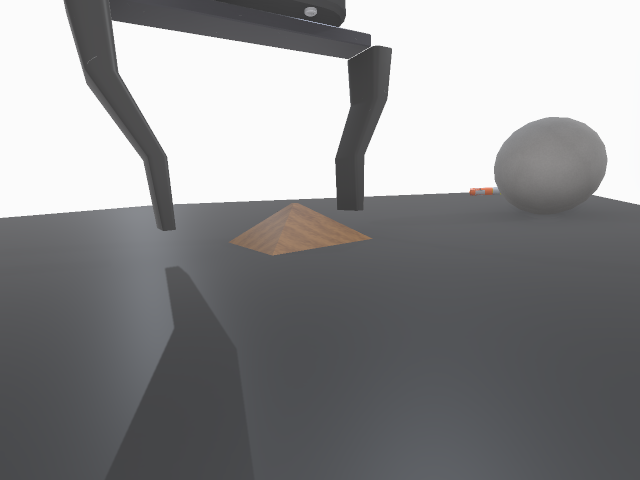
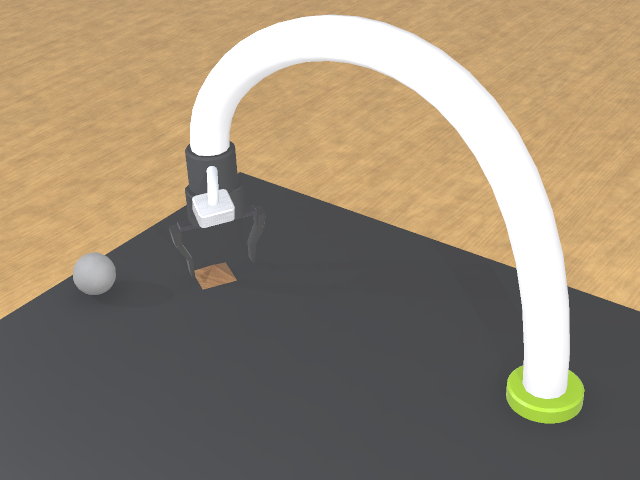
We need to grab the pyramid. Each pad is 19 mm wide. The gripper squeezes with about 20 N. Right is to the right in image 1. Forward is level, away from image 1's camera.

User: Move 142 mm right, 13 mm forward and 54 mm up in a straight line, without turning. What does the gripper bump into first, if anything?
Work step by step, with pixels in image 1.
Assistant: Path of the gripper's tip: (270, 218) to (567, 83)
Height above the table: 12 mm to 67 mm
Nothing is in the way.
Answer: Nothing
